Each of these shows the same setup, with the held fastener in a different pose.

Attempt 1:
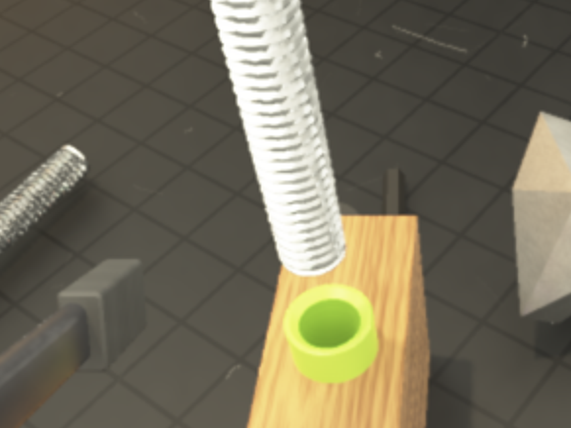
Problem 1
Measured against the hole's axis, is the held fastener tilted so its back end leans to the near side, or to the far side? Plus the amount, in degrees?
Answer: 0°
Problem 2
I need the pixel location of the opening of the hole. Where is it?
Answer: (328, 318)
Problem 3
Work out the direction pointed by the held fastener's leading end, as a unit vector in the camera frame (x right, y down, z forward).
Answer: [0.09, 0.65, 0.76]

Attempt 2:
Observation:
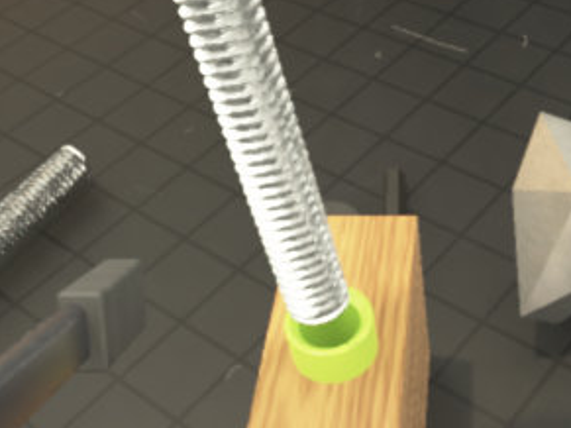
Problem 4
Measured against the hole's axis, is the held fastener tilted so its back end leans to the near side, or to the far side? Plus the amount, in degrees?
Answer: Far side, 9°
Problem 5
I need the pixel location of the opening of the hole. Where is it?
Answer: (328, 318)
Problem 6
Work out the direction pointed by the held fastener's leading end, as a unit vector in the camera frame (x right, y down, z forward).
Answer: [0.19, 0.74, 0.64]

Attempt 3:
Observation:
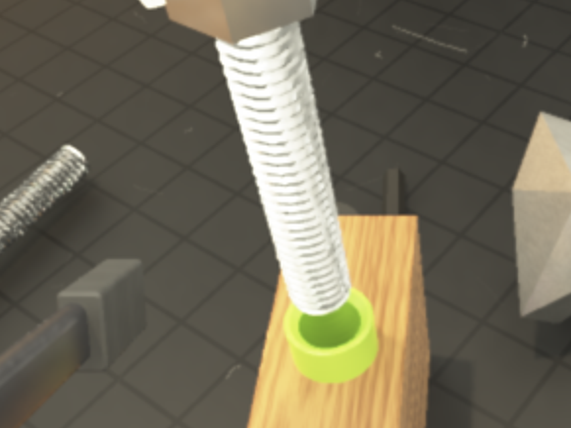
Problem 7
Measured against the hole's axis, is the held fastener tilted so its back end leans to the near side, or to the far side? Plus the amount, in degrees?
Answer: Near side, 4°
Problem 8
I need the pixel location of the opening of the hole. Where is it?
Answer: (328, 318)
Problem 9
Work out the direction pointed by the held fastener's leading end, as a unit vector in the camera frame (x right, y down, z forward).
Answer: [0.08, 0.60, 0.80]

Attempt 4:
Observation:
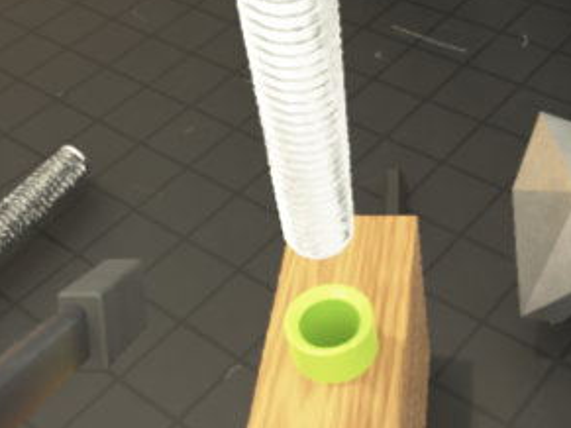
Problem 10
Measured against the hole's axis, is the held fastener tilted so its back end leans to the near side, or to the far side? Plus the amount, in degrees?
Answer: Near side, 15°
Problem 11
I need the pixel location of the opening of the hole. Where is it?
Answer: (328, 318)
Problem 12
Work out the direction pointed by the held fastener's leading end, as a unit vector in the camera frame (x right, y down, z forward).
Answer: [0.00, 0.45, 0.89]

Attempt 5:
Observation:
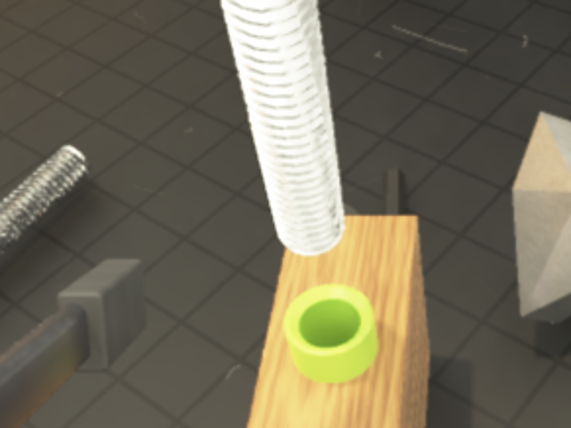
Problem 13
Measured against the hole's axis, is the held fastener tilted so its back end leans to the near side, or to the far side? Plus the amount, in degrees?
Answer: Near side, 13°
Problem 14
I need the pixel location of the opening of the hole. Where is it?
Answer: (328, 318)
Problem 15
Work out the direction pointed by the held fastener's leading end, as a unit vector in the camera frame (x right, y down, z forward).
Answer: [0.02, 0.48, 0.88]
